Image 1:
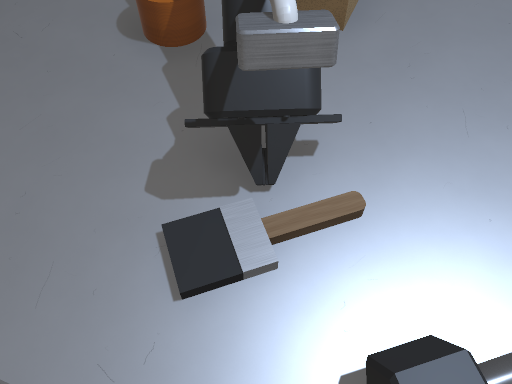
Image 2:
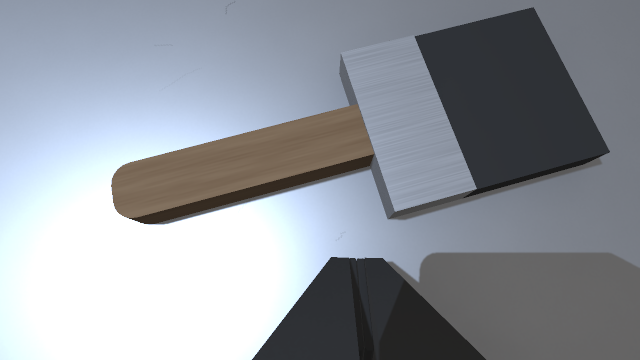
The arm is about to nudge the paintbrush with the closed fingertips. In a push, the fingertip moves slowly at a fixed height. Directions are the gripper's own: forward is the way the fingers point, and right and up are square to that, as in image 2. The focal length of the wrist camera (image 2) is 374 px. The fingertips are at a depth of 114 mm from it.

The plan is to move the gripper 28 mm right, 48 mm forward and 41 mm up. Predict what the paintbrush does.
It slides, and turns counterclockwise by about 25° (seen from above).
